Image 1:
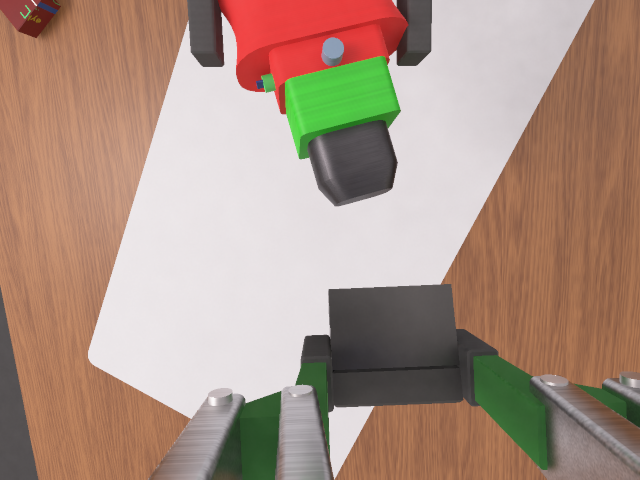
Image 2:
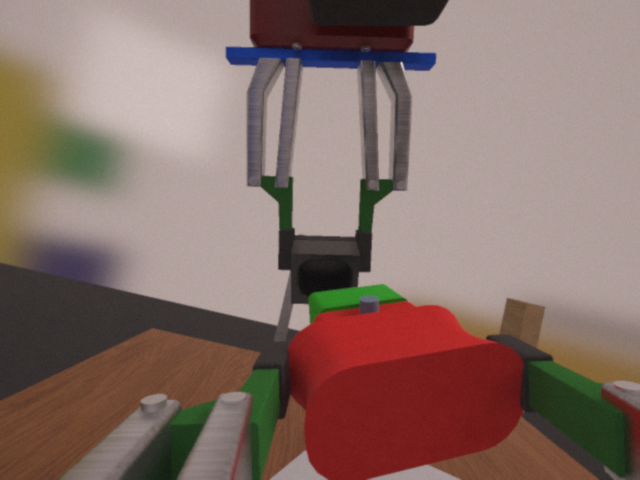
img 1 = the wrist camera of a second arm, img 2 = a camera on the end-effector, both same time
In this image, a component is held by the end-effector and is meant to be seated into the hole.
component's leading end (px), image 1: (363, 197)
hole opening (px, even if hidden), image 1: (382, 289)
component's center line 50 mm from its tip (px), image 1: (320, 52)
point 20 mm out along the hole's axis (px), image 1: (378, 227)
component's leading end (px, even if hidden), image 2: (335, 305)
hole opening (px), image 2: (324, 280)
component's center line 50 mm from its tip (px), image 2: (380, 360)
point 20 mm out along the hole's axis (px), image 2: (325, 298)
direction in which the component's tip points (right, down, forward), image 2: [-0.23, -0.16, 0.96]
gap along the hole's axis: 30 mm
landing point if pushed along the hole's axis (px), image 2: (333, 277)
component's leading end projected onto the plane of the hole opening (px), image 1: (369, 289)
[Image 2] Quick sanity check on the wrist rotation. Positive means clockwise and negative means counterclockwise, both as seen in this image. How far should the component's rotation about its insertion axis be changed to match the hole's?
4°
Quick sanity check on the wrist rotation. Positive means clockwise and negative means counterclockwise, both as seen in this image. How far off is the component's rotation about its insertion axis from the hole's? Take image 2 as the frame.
-4°
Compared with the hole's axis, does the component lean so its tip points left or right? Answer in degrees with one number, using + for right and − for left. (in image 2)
-14
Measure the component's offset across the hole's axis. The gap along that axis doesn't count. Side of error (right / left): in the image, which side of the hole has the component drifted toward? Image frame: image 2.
Right
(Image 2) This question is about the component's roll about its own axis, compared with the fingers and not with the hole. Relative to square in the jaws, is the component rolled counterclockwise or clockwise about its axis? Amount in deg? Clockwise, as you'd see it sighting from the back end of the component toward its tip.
counterclockwise, 1 deg
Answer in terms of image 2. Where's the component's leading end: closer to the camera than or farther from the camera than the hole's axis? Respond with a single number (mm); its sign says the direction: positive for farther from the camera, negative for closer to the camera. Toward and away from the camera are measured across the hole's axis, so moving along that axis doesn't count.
-1
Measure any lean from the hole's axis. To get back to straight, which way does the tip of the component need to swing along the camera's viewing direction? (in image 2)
Toward the camera
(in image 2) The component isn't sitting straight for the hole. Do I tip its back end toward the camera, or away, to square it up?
Away
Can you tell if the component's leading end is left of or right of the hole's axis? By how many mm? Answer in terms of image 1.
left, 4 mm
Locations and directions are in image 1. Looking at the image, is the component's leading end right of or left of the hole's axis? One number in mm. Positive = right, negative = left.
-4
